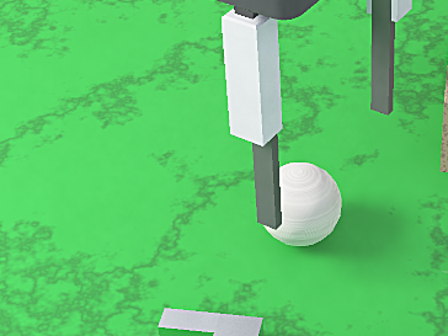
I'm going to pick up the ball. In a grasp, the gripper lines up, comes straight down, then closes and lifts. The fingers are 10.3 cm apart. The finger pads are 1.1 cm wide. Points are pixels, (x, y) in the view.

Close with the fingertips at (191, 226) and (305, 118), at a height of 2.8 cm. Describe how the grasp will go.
The fingers miss it, and close on air.
